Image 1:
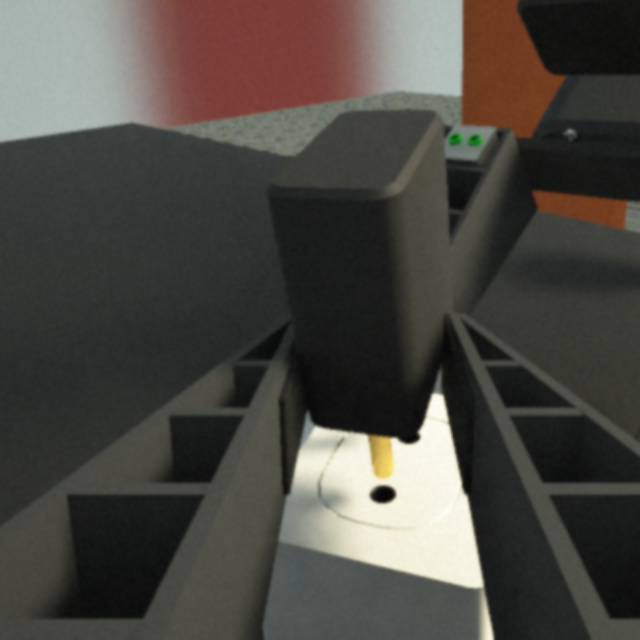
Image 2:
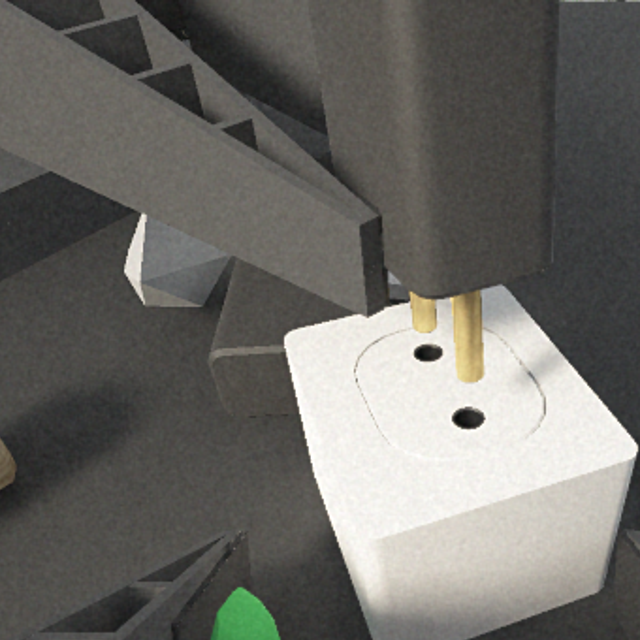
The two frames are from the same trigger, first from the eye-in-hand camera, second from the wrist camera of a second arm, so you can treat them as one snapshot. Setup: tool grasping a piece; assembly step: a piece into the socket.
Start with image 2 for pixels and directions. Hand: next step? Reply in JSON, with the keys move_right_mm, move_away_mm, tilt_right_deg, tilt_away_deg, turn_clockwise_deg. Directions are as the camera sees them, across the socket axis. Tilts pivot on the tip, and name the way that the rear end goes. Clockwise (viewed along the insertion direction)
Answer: {"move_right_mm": 0.0, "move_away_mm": 0.0, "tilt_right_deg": 3, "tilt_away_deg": -8, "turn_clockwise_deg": 2}

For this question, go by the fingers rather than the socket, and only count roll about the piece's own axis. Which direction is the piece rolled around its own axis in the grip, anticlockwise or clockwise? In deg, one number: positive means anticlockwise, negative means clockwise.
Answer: -16

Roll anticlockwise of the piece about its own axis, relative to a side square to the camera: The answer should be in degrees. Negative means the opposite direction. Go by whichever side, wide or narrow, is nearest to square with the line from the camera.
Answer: 21
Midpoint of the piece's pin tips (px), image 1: [395, 436]
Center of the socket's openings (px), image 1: [396, 463]
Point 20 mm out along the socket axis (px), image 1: [393, 382]
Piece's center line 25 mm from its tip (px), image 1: [384, 340]
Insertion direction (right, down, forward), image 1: [0.04, 0.94, 0.34]
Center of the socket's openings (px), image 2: [447, 383]
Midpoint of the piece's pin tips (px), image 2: [446, 351]
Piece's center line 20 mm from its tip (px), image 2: [437, 234]
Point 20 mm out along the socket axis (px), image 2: [444, 283]
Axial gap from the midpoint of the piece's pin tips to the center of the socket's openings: 6.9 mm
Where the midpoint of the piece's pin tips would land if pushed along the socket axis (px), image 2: [447, 383]
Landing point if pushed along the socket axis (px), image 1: [396, 463]
